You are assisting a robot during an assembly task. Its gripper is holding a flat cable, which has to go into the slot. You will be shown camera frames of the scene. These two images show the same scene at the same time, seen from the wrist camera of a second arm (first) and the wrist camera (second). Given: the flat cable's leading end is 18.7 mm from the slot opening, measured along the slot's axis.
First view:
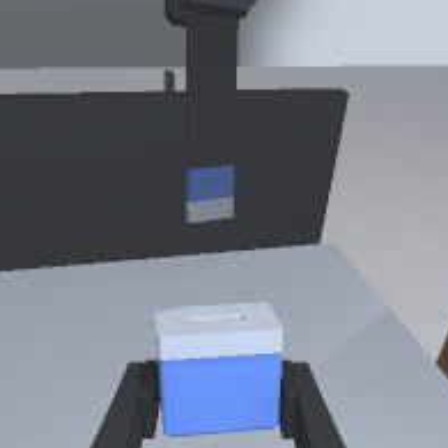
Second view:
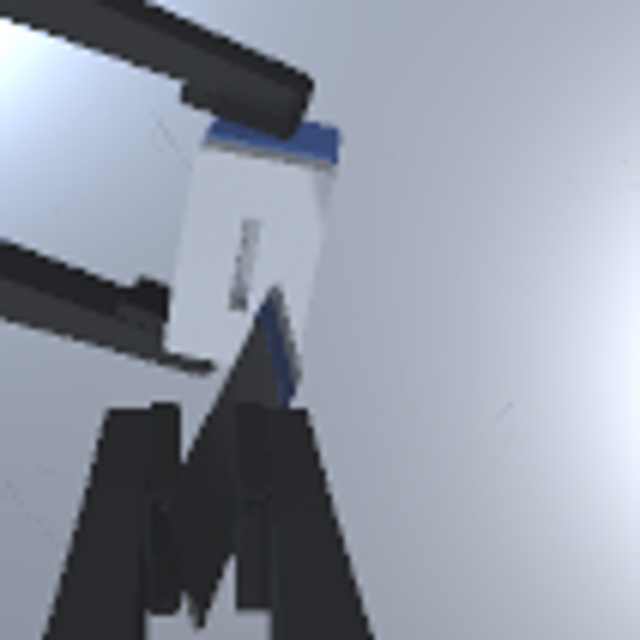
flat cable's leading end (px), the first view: [210, 219]
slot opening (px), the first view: [216, 318]
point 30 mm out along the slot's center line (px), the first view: [214, 162]
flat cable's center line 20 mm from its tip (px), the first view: [211, 108]
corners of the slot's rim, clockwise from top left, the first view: [189, 318], [241, 315], [243, 318], [190, 321]
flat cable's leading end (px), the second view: [286, 330]
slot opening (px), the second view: [246, 265]
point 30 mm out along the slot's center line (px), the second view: [215, 361]
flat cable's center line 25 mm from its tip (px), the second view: [242, 430]
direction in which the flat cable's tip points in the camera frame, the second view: [0.20, -0.42, 0.88]
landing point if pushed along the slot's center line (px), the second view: [298, 273]
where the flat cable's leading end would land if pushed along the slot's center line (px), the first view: [211, 308]
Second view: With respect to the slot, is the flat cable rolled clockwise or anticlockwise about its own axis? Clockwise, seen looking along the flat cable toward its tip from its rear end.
anticlockwise
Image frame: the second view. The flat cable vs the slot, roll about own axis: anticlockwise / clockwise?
anticlockwise
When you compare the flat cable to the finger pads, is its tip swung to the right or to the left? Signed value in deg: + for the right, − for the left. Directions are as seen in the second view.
12
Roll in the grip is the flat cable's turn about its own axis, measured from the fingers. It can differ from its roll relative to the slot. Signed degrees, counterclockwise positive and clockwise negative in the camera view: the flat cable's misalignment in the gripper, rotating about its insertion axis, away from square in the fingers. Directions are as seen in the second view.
15°
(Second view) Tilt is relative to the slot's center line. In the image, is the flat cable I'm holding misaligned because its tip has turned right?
Yes
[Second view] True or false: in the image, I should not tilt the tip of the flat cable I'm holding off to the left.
False
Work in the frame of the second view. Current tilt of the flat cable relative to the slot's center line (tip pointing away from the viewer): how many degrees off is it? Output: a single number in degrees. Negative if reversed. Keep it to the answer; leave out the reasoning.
-1
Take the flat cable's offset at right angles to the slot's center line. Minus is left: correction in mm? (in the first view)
1.0 mm
